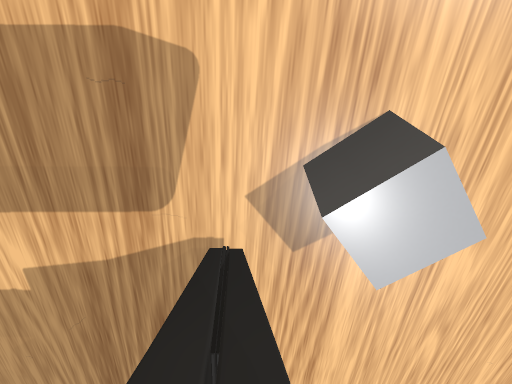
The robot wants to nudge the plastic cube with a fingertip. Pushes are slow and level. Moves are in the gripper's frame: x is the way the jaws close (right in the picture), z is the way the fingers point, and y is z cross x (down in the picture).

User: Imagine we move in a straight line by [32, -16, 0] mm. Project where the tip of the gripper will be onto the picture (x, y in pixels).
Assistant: [358, 224]

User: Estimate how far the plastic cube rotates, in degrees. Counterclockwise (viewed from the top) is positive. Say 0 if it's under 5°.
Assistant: 18
